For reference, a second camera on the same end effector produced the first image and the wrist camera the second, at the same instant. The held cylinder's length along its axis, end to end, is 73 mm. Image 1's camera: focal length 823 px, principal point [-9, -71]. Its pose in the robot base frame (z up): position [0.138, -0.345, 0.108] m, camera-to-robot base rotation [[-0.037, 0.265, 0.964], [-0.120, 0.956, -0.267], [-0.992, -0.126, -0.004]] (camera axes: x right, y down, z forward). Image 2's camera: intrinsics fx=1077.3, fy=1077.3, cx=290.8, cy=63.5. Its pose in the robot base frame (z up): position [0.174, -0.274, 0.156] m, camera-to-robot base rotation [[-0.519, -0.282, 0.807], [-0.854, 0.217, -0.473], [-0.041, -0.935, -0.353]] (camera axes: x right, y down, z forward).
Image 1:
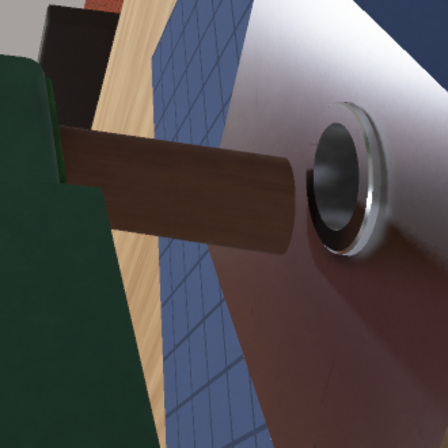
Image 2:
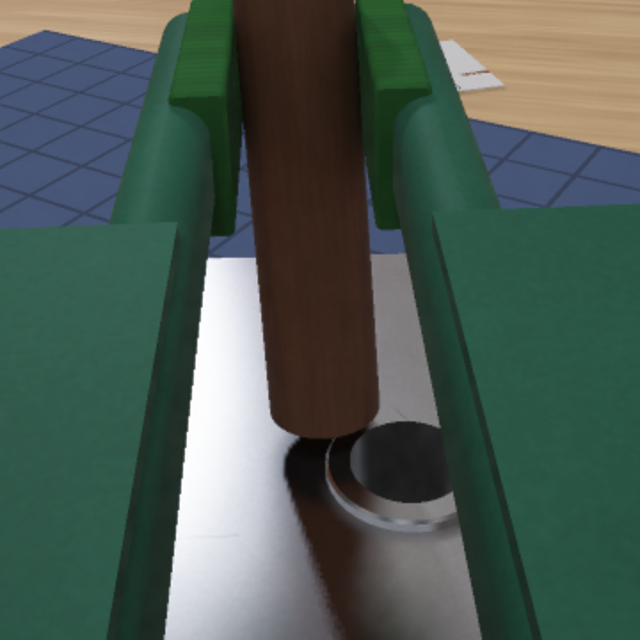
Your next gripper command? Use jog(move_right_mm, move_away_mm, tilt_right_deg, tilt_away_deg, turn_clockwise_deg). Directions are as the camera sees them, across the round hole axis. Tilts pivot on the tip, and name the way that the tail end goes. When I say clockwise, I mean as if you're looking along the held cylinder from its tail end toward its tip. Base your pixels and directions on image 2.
jog(12.0, -7.5, 2, -6, 0)
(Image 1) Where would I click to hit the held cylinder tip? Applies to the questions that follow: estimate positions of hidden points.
[281, 205]
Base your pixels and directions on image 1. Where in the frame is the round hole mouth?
[334, 175]
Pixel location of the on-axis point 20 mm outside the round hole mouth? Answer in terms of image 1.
[212, 160]
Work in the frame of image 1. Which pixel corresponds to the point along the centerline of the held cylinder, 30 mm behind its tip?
[109, 180]
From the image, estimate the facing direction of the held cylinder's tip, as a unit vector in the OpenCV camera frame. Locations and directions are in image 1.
[0.99, 0.12, -0.10]
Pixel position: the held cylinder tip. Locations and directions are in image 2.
[324, 405]
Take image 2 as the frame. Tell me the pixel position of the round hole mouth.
[408, 460]
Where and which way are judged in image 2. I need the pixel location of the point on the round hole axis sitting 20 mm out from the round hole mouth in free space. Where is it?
[408, 342]
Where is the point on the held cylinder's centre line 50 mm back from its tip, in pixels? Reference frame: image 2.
[299, 84]
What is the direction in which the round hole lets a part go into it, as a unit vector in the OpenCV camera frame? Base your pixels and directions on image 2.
[0.04, 0.93, 0.35]
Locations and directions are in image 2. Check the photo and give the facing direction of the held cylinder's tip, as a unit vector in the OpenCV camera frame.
[0.08, 0.96, 0.26]
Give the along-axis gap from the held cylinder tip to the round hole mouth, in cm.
0.36 cm
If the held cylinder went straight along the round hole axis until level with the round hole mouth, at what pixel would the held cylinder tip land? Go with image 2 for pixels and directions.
[325, 425]
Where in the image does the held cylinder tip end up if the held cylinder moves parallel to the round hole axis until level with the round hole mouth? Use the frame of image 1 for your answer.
[302, 208]
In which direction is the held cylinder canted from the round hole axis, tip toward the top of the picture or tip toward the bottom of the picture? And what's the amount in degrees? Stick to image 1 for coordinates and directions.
down, 1.1 deg
